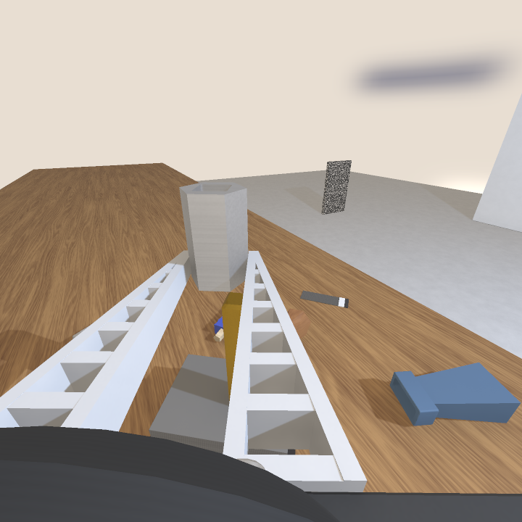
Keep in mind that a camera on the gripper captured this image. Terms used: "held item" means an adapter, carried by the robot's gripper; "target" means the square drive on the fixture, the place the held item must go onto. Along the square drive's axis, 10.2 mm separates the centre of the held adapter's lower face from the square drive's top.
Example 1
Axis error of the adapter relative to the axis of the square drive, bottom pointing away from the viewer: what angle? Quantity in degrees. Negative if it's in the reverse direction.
0
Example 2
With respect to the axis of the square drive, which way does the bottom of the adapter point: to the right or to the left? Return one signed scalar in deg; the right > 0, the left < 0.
0
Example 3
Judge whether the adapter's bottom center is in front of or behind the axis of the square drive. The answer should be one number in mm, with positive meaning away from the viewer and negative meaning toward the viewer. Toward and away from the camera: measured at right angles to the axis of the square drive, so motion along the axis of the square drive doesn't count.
+3.1
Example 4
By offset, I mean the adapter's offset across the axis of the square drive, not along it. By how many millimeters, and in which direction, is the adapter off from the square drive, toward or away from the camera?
3.1 mm away from the camera
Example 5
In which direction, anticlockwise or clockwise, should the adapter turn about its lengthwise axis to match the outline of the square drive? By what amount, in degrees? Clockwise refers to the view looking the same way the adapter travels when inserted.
clockwise, 5°
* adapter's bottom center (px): [220, 277]
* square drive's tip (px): [237, 298]
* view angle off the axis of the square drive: 55°
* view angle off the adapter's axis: 60°
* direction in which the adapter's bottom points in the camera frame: [0.00, 0.89, 0.45]
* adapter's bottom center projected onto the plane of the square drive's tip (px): [221, 296]
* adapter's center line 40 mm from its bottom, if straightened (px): [212, 188]
